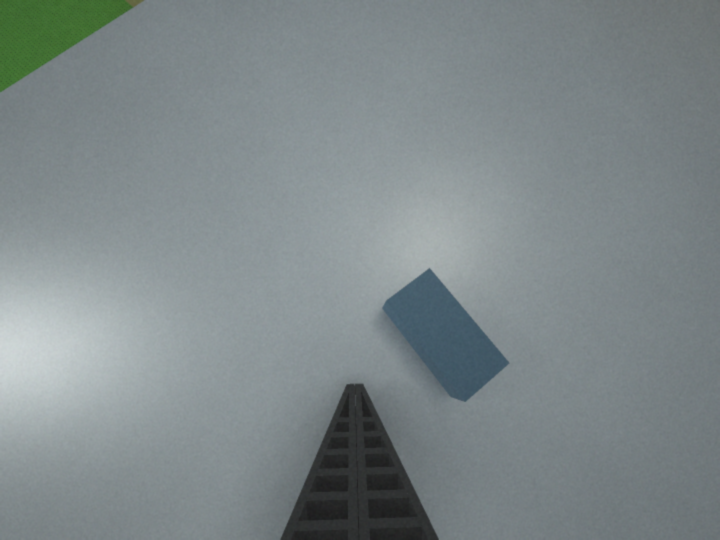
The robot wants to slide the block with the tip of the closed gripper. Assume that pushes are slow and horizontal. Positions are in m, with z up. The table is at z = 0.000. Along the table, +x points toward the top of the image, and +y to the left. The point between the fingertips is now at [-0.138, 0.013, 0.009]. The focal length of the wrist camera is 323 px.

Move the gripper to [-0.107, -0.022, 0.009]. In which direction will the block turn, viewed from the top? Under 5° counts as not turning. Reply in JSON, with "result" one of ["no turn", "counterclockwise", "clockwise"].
{"result": "clockwise"}
